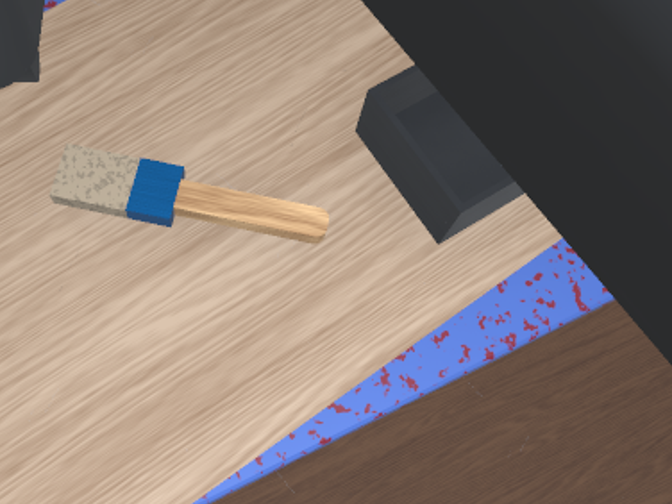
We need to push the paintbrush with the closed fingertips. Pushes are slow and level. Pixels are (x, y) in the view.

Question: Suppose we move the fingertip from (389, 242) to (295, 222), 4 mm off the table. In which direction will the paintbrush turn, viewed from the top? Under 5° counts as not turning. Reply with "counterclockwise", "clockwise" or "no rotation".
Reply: no rotation
